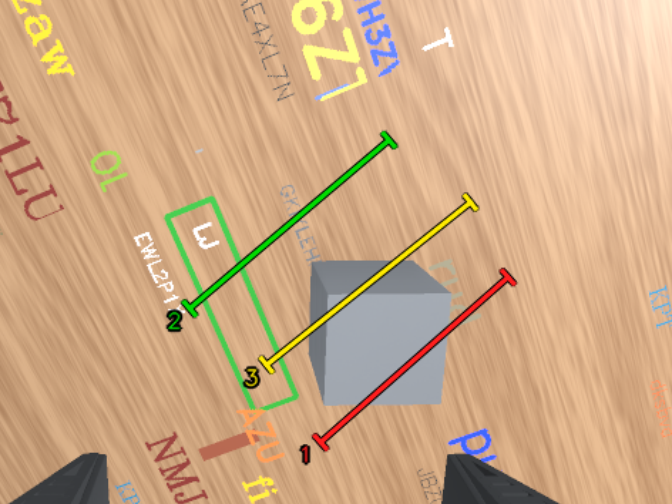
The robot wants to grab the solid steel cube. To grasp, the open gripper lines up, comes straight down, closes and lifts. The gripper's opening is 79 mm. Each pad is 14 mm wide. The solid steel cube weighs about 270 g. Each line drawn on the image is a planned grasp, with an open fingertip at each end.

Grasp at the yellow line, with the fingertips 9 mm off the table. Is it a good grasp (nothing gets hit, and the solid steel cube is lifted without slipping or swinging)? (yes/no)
yes
